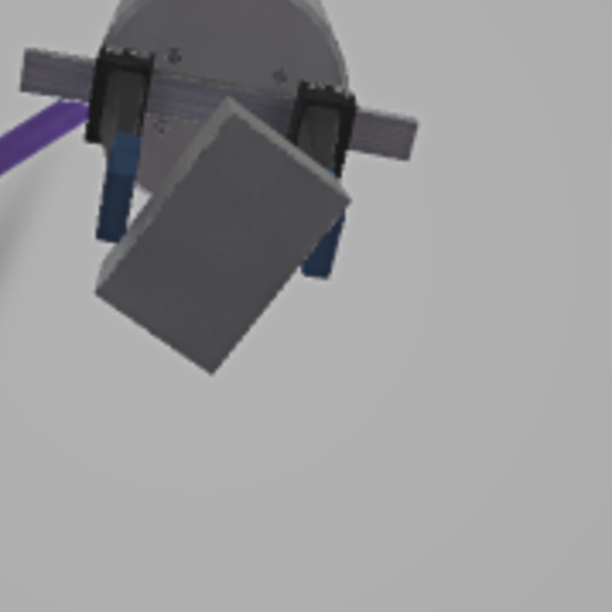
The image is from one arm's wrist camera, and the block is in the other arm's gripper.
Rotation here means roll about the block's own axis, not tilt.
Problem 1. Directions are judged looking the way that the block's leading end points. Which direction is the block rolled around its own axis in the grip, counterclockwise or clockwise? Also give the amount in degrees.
27° counterclockwise
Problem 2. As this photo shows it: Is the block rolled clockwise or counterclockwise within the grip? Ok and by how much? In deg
27° clockwise
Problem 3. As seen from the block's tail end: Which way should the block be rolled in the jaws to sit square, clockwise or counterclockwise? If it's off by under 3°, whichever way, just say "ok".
clockwise
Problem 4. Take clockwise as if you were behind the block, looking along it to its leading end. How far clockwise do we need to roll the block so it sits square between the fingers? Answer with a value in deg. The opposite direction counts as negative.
+27
